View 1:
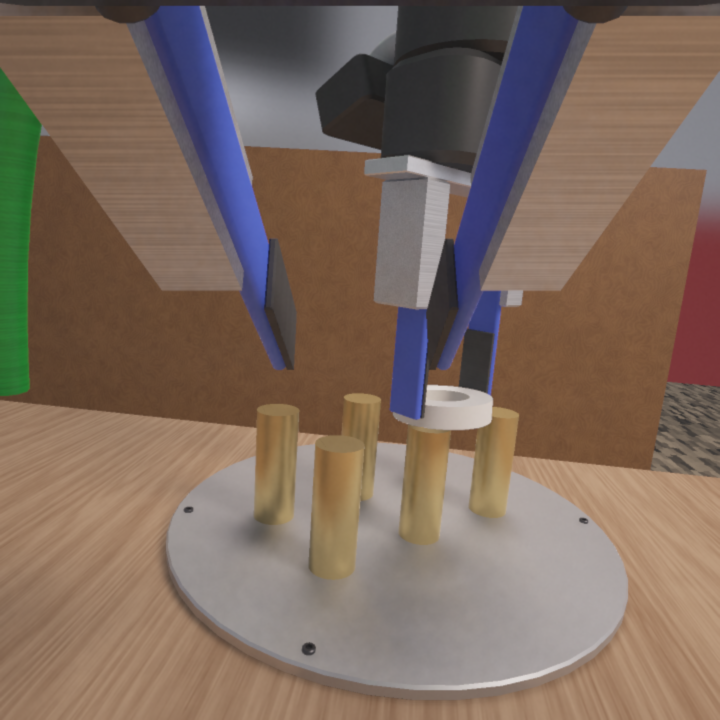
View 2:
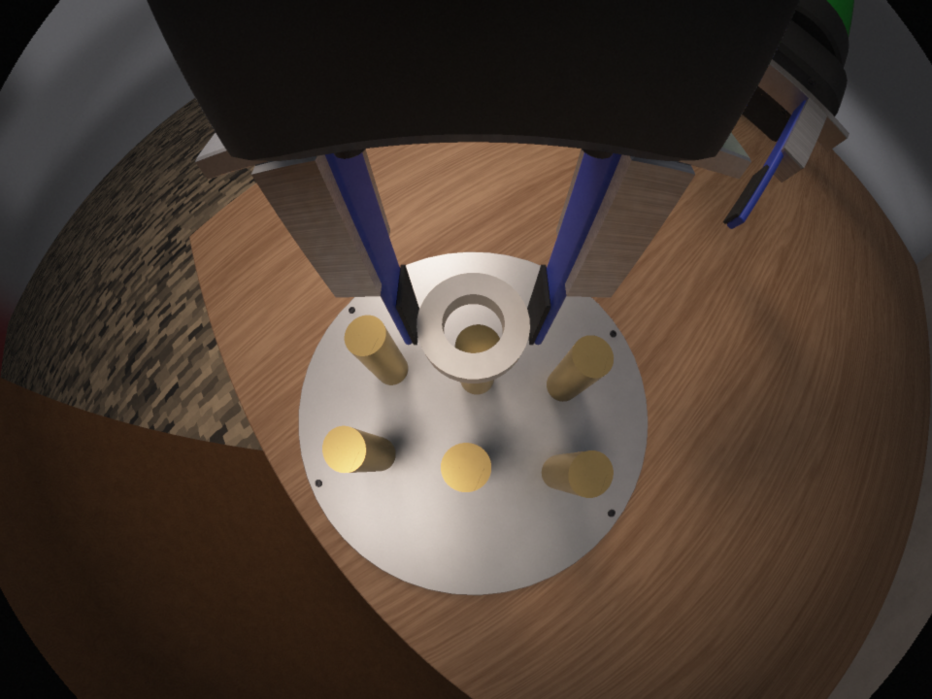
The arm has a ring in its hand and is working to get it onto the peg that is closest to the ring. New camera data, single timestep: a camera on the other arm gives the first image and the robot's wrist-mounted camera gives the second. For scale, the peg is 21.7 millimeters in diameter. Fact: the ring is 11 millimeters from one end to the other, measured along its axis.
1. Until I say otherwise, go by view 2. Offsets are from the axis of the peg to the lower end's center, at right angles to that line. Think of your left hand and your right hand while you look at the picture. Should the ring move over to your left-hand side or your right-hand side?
It should move over to the right-hand side.
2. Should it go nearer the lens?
Yes
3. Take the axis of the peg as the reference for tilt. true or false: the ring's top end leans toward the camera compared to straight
true
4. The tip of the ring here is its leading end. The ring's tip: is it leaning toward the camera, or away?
away
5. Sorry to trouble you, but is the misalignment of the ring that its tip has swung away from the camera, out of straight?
Yes
